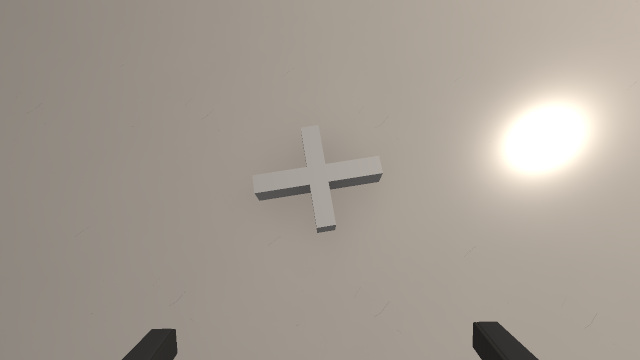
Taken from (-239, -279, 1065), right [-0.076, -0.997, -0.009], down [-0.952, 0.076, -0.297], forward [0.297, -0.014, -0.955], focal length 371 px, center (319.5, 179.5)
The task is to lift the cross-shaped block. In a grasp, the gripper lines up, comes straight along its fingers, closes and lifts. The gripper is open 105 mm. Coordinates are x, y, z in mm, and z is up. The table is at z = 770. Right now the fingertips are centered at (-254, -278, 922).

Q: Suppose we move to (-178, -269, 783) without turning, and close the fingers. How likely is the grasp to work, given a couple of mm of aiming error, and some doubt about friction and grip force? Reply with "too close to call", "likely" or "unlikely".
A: likely

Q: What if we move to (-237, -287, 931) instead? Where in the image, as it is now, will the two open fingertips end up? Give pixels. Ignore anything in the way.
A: (193, 289) and (497, 282)

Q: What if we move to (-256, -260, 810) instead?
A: (214, 326) and (378, 323)

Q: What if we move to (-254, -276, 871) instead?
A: (212, 328) and (427, 324)
